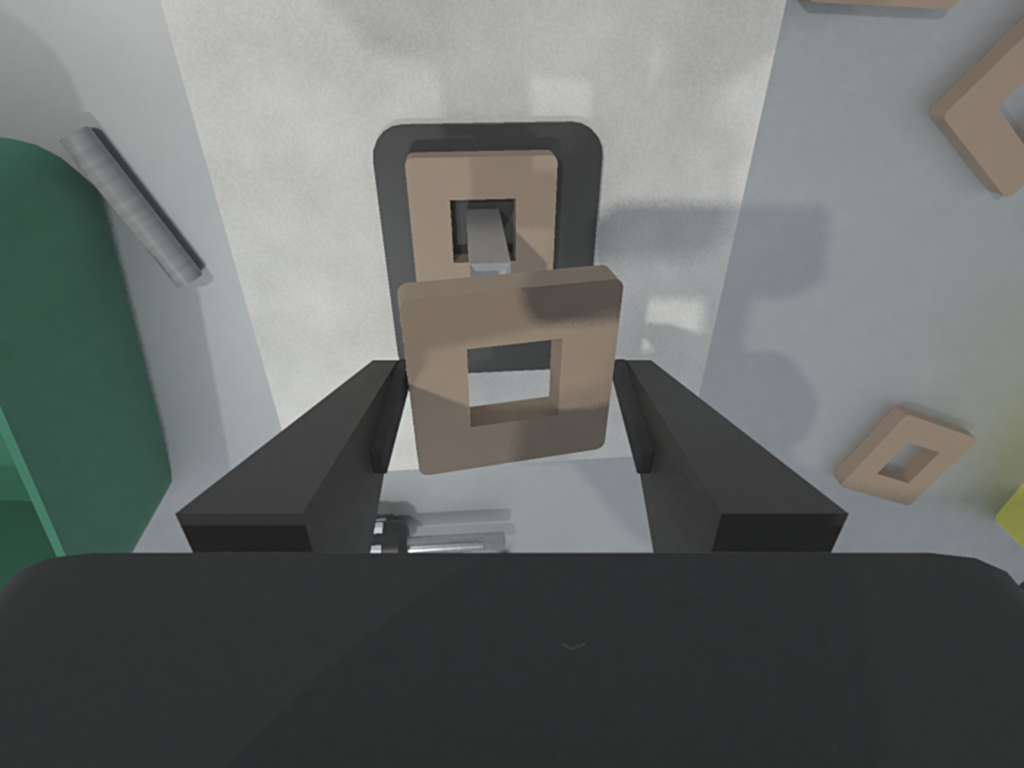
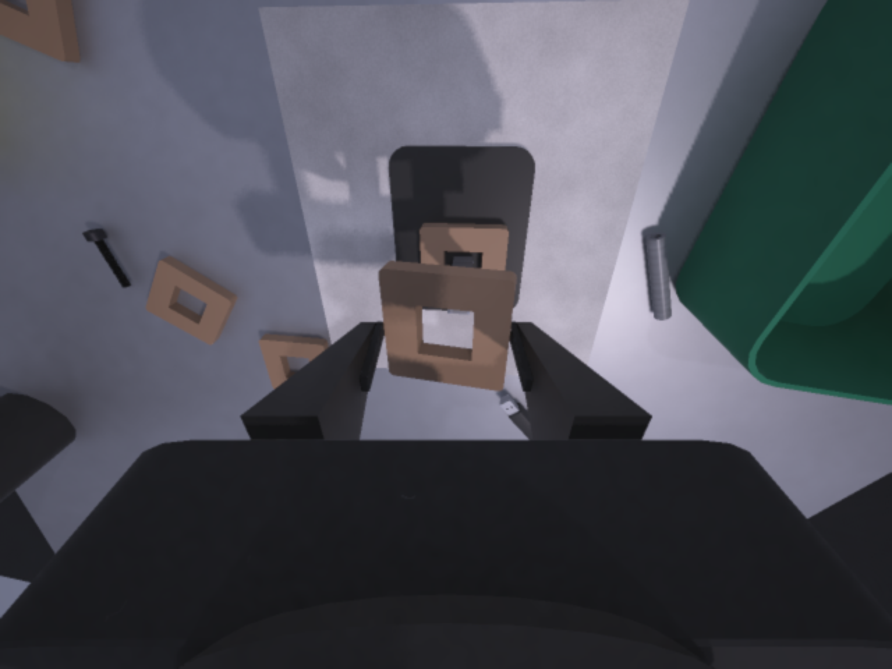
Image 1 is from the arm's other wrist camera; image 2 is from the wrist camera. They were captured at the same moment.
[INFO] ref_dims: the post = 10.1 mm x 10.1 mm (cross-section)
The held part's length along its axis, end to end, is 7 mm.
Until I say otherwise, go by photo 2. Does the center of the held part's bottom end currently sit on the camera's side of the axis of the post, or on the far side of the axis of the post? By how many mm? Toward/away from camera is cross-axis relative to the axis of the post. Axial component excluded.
7 mm to the camera's side

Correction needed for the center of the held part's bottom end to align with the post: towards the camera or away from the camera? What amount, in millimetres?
7 mm away

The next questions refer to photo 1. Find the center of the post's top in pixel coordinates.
(491,284)

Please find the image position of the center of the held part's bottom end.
(507,365)

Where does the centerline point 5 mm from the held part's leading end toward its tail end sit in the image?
(512,378)

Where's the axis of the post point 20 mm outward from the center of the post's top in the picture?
(496,321)

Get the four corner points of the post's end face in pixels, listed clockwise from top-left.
(475,271), (505,270), (505,297), (476,298)

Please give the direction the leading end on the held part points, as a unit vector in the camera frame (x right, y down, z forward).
[-0.22, -0.55, 0.80]

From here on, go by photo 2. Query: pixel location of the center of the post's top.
(458,305)

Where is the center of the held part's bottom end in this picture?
(448,323)

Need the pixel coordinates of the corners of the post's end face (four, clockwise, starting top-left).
(450,297), (467,298), (466,313), (449,312)

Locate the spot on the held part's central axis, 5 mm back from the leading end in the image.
(445,330)

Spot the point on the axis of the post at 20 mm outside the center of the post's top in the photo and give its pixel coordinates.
(455,330)

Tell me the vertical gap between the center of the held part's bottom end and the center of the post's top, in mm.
27

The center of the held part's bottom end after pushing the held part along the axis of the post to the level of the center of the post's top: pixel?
(454,289)

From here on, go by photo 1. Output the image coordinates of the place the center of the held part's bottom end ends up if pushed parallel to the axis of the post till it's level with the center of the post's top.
(499,310)

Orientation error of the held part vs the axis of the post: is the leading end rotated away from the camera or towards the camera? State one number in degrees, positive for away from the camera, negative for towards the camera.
-1

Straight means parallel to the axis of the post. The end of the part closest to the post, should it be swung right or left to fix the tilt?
It should be swung right.

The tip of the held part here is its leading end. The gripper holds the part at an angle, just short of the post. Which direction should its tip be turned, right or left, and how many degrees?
Right, 8 degrees
